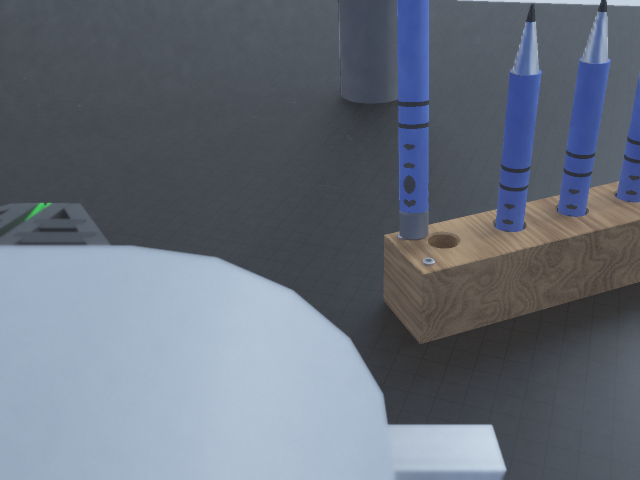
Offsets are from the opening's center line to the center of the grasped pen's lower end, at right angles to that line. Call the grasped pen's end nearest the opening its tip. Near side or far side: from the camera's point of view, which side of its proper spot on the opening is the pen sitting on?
Near side
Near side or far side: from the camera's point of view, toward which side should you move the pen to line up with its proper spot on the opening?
Far side
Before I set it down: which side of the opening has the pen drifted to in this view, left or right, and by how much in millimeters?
Left, 11 millimeters
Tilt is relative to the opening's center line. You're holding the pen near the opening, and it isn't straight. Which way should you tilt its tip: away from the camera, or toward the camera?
away
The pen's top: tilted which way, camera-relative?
Away from the camera.
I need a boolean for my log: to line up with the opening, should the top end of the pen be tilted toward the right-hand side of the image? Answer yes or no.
yes
